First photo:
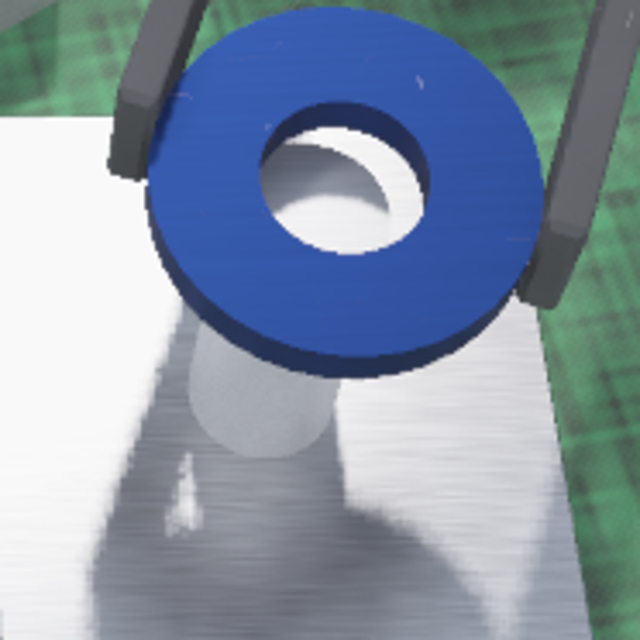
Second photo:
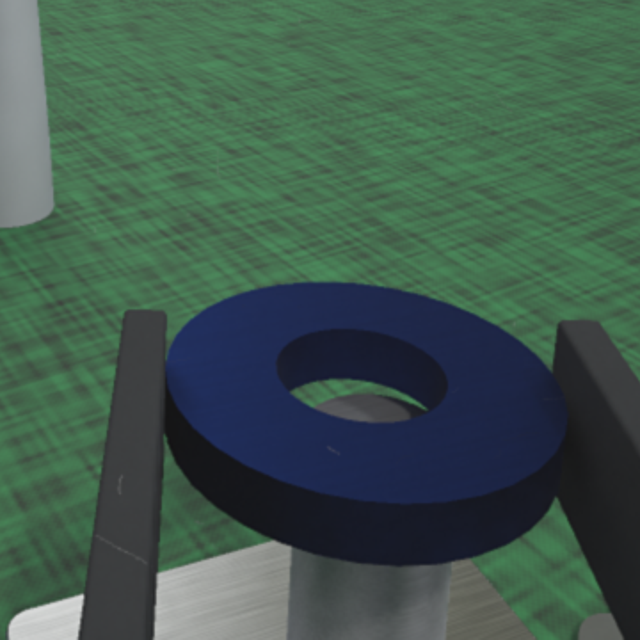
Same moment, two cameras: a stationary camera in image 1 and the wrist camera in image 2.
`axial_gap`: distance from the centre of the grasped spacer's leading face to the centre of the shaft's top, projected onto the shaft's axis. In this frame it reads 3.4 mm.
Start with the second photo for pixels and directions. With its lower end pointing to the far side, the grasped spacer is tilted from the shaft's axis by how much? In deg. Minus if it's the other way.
-3
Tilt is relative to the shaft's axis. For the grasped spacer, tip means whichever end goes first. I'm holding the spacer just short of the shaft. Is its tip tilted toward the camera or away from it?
Toward the camera.
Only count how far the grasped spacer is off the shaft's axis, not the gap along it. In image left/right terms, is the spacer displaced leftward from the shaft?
Yes
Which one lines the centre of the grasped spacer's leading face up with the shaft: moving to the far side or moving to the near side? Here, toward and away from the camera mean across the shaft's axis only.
far side
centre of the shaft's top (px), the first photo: (308, 213)
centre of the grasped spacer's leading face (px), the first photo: (337, 202)
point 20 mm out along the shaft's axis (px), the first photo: (328, 140)
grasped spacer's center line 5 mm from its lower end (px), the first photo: (342, 186)
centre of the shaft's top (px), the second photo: (378, 443)
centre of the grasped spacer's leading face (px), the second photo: (356, 426)
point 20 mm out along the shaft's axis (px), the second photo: (388, 312)
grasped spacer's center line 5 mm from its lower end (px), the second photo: (359, 392)
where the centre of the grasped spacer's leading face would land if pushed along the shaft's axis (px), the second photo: (355, 448)
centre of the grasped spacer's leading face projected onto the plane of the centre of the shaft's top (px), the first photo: (334, 214)
